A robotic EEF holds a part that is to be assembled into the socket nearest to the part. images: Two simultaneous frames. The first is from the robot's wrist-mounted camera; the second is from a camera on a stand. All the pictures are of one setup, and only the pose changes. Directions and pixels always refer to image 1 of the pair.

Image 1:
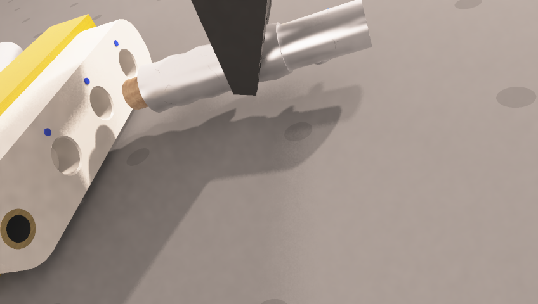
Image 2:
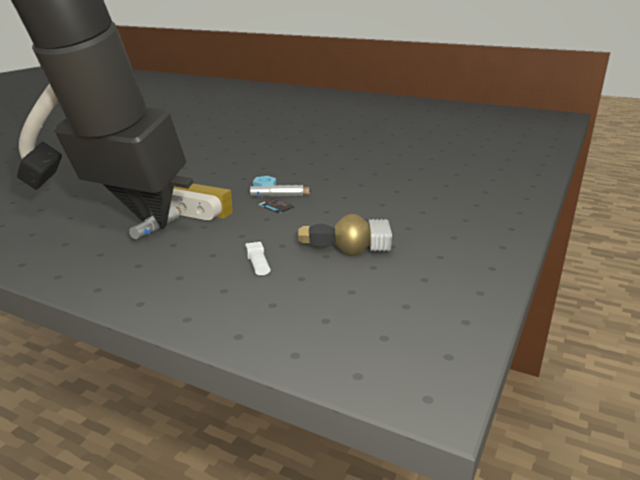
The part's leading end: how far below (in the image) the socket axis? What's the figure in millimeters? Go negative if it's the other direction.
0
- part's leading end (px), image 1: (132, 95)
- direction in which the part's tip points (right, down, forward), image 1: [-0.93, 0.21, 0.30]
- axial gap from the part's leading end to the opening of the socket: 10 mm

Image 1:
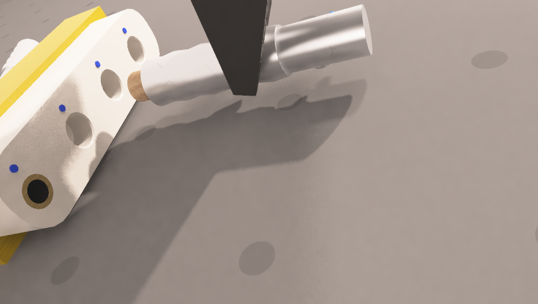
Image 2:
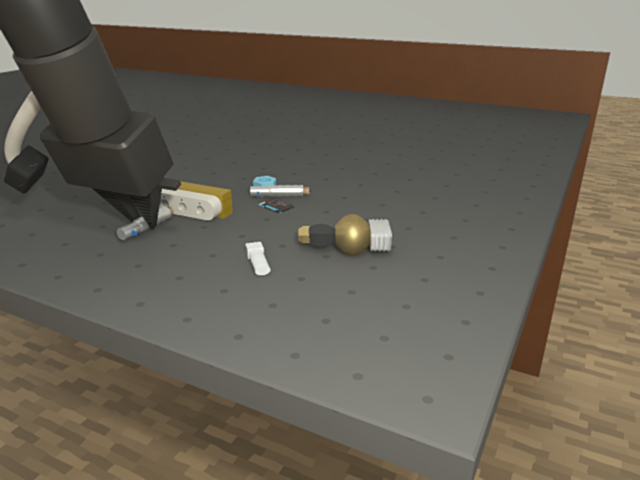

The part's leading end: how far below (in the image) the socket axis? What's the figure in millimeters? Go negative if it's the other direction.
+3
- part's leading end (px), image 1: (137, 86)
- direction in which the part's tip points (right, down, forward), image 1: [-0.91, 0.13, 0.38]
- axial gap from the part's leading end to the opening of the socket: 13 mm

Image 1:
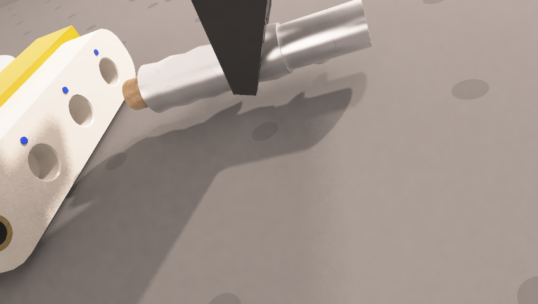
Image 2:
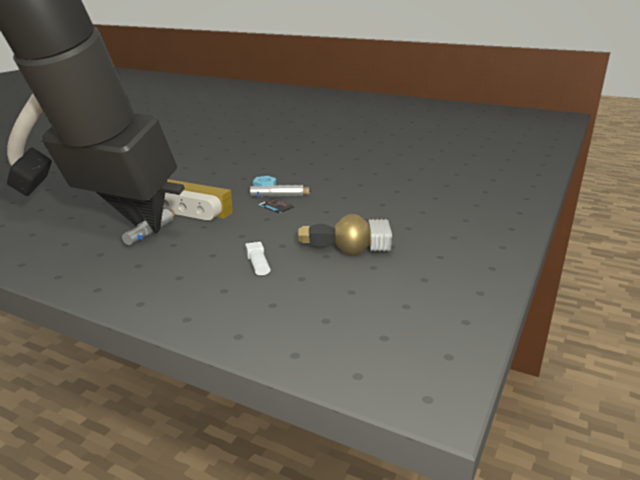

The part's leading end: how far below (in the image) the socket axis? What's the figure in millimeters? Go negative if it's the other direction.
0
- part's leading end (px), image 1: (132, 95)
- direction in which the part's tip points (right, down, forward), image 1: [-0.93, 0.22, 0.30]
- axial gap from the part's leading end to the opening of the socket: 19 mm
